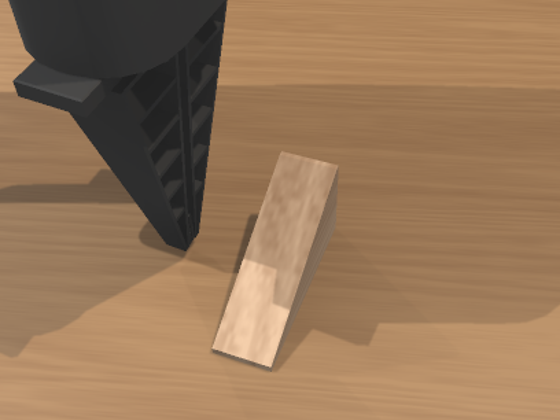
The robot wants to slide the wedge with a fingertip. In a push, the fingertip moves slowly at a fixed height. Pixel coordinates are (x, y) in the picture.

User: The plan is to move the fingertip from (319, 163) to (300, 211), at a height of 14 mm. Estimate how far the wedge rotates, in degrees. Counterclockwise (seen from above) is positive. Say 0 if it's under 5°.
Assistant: 0
